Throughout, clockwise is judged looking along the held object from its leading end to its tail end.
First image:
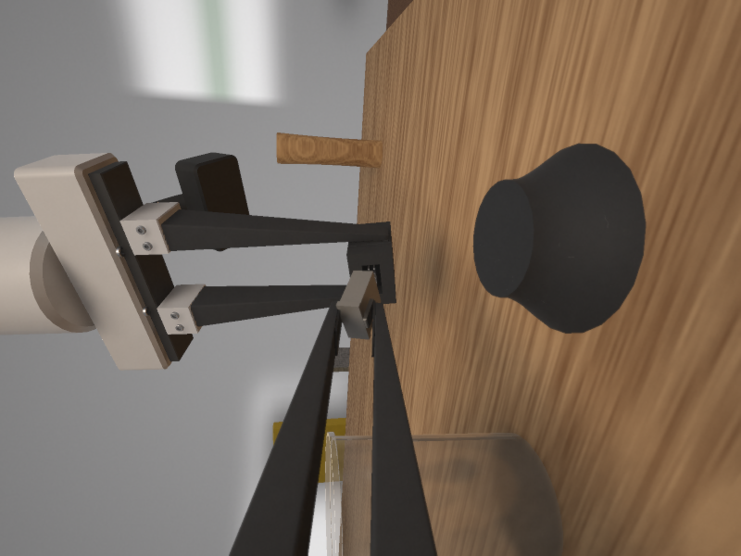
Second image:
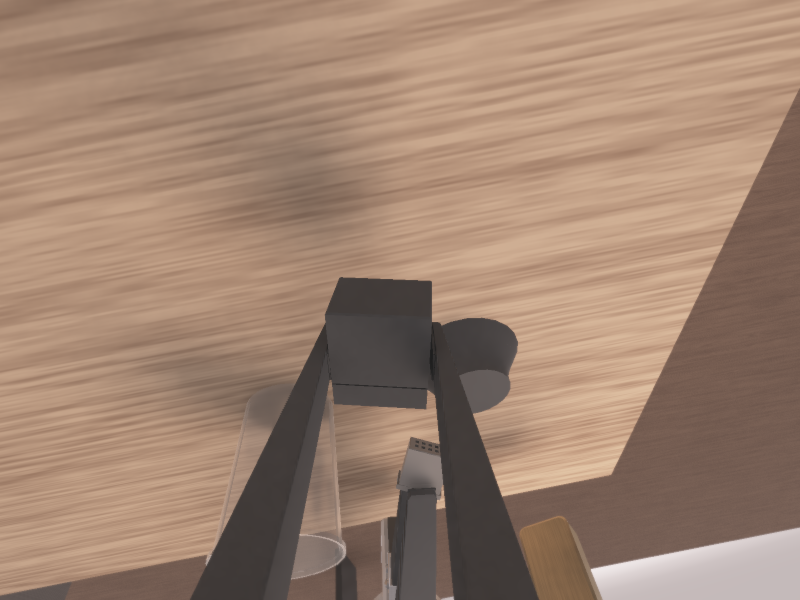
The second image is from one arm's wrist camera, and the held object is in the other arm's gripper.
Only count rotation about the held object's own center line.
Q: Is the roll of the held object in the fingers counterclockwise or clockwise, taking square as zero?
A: Clockwise

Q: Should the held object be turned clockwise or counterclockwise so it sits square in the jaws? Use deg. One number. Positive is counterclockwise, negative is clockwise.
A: 14

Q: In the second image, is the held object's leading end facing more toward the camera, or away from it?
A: Toward
